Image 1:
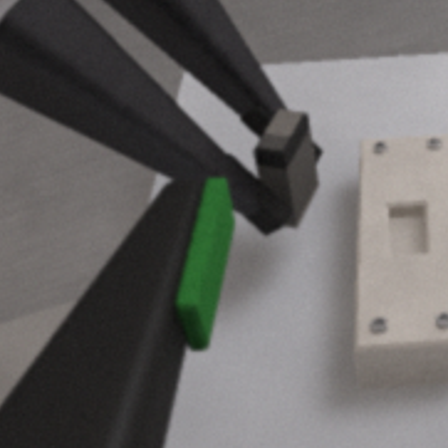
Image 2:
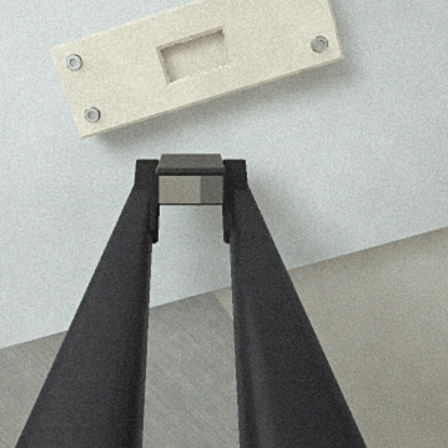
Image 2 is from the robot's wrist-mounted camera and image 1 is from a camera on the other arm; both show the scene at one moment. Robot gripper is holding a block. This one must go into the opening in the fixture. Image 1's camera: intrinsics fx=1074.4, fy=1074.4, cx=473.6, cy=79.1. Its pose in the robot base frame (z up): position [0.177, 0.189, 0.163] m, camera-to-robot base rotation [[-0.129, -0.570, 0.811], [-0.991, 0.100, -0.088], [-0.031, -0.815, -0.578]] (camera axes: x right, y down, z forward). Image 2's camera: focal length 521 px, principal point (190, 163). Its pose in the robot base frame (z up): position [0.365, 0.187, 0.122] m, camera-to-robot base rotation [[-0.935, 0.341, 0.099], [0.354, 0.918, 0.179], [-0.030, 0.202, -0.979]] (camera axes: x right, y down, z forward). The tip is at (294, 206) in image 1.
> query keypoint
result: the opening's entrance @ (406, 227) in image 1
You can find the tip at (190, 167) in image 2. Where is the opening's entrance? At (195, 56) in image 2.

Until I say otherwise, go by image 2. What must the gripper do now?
Turn the block 17° anticlockwise, as seen from its tail end. Move the block 0.13 cm to the right and 2.91 cm toward the top of the picture. Then guide it straight in.
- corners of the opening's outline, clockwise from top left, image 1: (387, 205), (424, 202), (426, 250), (387, 253)
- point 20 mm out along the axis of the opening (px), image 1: (400, 163)
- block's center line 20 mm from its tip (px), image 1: (283, 144)
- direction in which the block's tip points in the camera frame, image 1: [0.03, 0.80, 0.60]
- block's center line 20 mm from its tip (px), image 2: (190, 184)
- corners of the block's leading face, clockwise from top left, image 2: (164, 155), (217, 155), (217, 178), (164, 178)
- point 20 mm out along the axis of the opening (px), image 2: (194, 56)
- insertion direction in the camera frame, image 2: [0.03, -0.20, 0.98]
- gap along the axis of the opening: 0.04 cm
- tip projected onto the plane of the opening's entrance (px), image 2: (190, 166)
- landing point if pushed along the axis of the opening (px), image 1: (294, 207)
